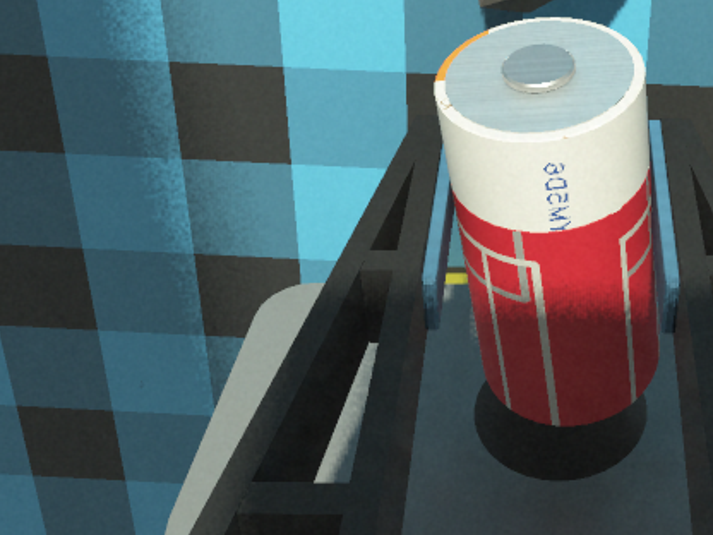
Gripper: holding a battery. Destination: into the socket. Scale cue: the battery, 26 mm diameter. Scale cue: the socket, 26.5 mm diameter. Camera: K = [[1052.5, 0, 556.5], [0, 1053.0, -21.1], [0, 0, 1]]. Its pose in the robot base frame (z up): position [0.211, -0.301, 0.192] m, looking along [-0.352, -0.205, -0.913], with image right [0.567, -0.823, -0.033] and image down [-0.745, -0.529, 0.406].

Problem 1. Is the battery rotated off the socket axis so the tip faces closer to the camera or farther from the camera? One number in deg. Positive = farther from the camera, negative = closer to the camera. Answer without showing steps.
6
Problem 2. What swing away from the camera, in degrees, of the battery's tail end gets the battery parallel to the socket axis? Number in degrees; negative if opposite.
6
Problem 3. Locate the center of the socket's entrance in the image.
(560, 408)
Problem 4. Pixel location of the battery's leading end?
(570, 350)
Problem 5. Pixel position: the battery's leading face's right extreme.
(659, 344)
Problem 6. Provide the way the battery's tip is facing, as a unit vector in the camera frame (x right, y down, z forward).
[0.09, 0.86, 0.50]
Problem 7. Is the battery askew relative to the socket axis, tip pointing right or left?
right
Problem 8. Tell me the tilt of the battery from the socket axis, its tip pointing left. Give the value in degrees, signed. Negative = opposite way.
-4
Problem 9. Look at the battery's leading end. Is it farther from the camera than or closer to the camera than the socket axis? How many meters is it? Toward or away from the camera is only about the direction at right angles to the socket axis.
closer, 0.0015 m
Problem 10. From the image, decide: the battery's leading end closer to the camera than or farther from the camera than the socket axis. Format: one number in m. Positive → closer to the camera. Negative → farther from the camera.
0.0015
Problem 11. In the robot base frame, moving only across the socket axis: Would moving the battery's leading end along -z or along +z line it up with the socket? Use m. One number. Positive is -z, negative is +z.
0.0014
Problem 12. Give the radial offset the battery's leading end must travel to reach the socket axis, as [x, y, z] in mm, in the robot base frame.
[-1.1, 1.5, -1.4]
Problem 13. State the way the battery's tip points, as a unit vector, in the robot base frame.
[-0.77, -0.63, -0.11]
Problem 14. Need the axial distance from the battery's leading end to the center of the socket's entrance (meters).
0.0128 m
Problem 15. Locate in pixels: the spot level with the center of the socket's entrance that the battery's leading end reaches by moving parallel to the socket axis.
(572, 415)
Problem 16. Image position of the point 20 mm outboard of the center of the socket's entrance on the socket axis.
(557, 305)
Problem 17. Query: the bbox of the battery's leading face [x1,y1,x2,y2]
[483, 283, 659, 427]
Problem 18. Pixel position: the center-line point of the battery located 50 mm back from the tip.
(539, 72)
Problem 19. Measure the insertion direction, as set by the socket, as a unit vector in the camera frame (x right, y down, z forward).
[0.02, 0.91, 0.41]
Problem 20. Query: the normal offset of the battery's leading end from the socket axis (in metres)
0.0023 m
